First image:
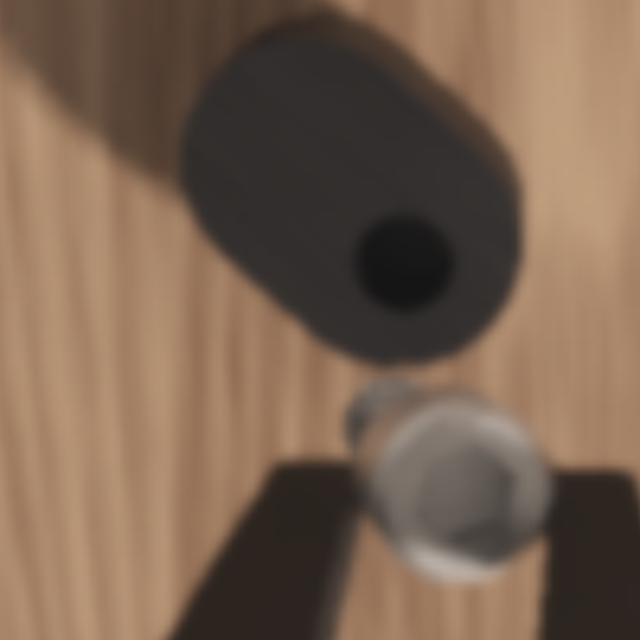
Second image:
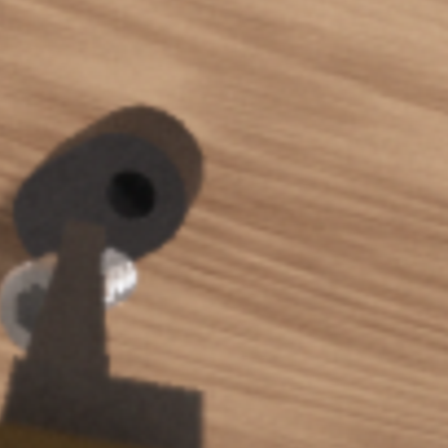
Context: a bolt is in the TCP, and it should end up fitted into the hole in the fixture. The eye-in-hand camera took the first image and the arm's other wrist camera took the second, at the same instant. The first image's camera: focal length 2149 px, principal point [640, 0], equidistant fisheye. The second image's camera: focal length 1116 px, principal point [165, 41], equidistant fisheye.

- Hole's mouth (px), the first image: [403, 263]
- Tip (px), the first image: [389, 424]
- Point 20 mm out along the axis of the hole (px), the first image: [387, 325]
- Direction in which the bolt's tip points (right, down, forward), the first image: [-0.30, 0.02, 0.96]
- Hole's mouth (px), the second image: [131, 195]
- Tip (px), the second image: [113, 276]
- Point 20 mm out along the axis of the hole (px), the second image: [98, 242]
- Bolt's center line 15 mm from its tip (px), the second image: [74, 294]
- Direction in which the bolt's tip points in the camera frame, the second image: [0.31, 0.03, 0.95]
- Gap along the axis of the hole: 29.9 mm
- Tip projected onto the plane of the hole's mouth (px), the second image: [159, 200]
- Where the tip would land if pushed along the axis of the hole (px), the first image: [412, 318]

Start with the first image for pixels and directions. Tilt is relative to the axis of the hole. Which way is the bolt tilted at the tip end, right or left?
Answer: Left

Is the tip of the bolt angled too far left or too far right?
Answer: Too far left

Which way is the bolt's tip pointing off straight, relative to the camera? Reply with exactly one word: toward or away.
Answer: away

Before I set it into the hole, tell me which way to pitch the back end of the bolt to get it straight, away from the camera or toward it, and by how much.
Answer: Away from the camera by 12°

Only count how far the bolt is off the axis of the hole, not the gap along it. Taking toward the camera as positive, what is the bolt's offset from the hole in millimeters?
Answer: -4.8 mm

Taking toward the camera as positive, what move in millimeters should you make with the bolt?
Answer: 4.8 mm

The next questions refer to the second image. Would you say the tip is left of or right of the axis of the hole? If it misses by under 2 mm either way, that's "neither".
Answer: Right

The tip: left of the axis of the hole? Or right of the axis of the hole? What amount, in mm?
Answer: 5.1 mm right
